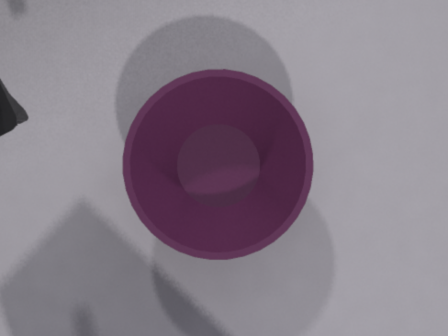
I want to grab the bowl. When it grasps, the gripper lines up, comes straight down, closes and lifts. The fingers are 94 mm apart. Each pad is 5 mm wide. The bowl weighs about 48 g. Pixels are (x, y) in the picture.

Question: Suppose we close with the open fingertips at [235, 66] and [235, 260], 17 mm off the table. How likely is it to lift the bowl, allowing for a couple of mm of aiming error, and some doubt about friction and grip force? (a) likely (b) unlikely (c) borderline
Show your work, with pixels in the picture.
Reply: Way in: clear.
The fingers overlap it by 15 mm from their tips.
Width at the pads: 86 mm
Once gripped, the pads press on it about 10° from head-on.
Weight: about 48 g
Center of mass: [218, 165], 9 mm horizontally from the middle of where it's gripped
The pads can hold that.
Answer: a
